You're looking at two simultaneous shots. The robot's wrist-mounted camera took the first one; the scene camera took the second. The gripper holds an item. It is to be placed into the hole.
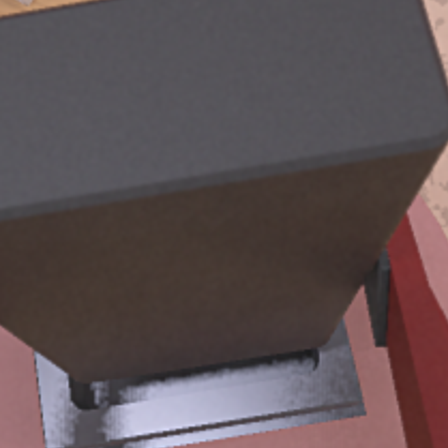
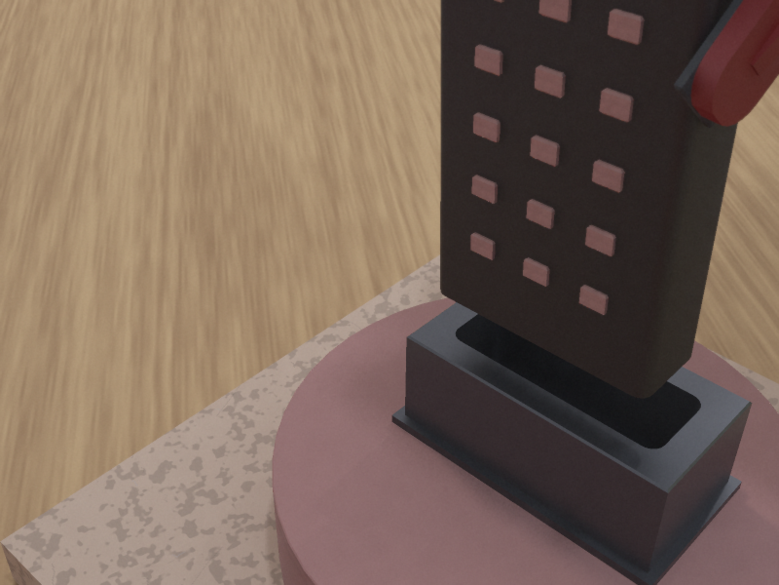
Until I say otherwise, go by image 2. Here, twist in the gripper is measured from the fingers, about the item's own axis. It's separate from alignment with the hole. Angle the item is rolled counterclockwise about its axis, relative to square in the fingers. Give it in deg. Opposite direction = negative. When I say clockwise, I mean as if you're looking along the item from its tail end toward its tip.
11

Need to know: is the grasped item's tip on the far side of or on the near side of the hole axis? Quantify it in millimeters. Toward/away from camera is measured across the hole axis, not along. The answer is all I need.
1.5 mm to the near side

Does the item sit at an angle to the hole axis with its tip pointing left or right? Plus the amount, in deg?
2° right

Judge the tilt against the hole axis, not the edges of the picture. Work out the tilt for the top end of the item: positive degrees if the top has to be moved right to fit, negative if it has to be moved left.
+2°

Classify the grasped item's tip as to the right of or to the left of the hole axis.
Left

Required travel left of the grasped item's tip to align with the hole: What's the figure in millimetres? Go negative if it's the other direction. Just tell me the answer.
-3.7
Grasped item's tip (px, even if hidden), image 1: (193, 317)
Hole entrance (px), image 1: (187, 342)
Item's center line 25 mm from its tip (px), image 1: (188, 294)
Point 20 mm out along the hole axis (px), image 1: (180, 331)
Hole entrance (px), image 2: (573, 367)
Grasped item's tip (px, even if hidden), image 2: (560, 323)
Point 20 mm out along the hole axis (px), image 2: (585, 286)
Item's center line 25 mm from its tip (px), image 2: (570, 211)
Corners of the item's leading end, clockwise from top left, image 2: (440, 293), (491, 257), (690, 355), (642, 401)
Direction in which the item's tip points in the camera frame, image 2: [0.03, 0.79, 0.61]
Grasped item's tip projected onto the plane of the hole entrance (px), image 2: (553, 369)
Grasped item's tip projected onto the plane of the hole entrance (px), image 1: (197, 324)

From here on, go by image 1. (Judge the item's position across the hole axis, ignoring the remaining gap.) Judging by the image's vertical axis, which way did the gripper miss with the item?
Up

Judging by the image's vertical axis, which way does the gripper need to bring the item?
Down

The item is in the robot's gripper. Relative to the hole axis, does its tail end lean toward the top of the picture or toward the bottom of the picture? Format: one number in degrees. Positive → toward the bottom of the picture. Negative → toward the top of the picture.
-2

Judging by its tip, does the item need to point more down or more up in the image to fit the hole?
up
